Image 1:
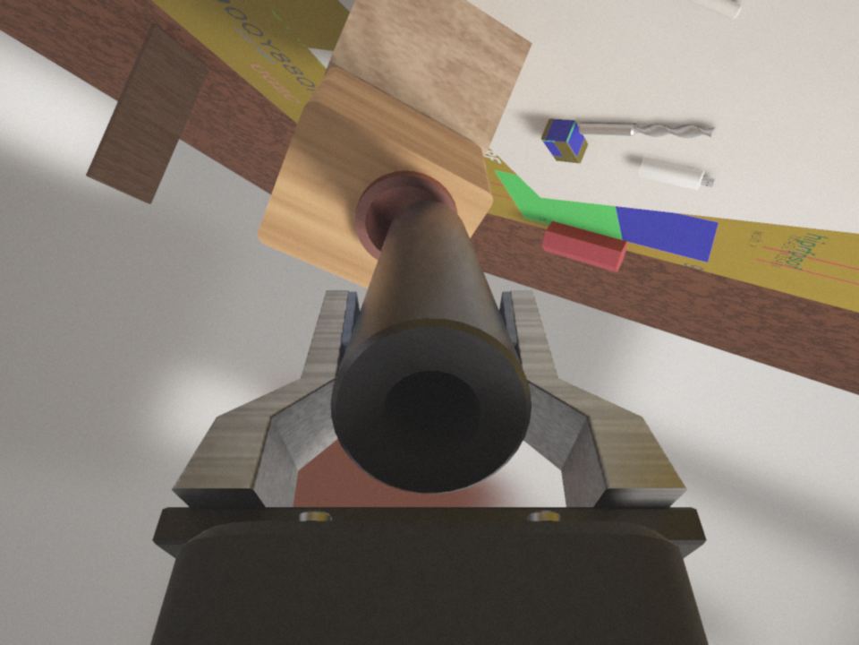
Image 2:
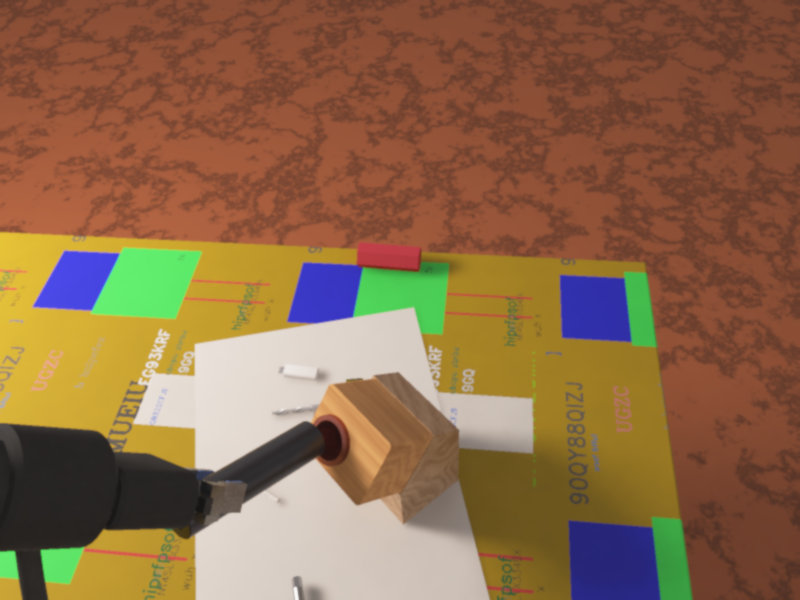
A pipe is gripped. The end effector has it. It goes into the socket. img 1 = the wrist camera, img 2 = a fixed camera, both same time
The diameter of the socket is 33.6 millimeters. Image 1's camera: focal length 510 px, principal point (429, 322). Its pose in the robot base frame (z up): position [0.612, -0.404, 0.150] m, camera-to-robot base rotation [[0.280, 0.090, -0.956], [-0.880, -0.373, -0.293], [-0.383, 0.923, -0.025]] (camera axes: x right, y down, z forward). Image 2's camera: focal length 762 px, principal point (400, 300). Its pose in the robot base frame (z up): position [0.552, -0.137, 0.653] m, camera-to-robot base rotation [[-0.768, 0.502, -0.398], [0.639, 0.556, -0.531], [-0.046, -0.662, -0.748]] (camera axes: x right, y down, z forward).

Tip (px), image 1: (427, 241)
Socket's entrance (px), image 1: (406, 225)
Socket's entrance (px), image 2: (327, 440)
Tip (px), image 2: (311, 438)
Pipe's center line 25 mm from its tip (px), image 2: (288, 452)
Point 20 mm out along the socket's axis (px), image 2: (309, 444)
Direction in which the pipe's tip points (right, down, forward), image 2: [0.64, -0.31, 0.70]
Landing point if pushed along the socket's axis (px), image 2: (320, 436)
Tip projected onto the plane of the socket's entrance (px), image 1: (427, 228)

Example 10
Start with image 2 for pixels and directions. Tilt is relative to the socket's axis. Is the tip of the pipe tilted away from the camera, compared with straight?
No

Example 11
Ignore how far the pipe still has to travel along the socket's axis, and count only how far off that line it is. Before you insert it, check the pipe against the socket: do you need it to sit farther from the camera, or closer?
Closer

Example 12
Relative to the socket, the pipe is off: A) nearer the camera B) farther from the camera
B

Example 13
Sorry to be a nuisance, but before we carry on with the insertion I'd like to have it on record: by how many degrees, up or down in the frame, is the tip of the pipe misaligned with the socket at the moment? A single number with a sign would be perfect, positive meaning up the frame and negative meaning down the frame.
+16°

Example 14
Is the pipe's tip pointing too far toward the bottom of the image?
No
